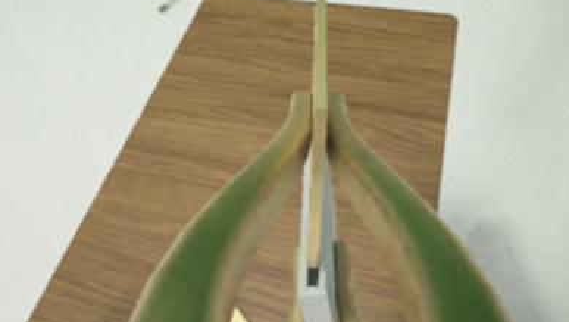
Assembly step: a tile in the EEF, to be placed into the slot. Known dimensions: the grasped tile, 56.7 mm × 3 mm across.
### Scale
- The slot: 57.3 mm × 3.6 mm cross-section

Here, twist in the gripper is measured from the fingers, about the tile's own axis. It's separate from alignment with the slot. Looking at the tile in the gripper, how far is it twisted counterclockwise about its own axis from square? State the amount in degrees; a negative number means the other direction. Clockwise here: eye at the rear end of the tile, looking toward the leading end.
0

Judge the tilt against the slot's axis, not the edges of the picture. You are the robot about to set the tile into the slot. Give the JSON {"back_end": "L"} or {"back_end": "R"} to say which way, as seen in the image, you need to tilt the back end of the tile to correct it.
{"back_end": "L"}

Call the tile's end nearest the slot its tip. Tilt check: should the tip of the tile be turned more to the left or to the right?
right

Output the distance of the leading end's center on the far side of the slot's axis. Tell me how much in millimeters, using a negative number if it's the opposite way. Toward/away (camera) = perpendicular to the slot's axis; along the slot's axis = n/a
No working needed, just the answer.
2.3

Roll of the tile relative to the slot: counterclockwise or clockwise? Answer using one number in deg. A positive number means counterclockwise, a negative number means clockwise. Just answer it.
0

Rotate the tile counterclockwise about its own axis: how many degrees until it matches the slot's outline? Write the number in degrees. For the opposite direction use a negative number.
0

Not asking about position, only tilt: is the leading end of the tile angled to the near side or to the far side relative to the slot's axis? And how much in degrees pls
far side, 7 degrees

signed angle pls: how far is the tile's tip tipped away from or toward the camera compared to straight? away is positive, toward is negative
+7°

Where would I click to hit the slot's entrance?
x=314, y=207

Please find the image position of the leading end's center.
x=313, y=188

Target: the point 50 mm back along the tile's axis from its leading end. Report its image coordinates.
x=319, y=80

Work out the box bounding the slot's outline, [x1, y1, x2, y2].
[306, 149, 319, 286]

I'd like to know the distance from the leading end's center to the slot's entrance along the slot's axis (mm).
7.0 mm

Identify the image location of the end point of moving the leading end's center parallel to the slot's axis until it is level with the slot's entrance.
x=316, y=202

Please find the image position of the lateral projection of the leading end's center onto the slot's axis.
x=311, y=194
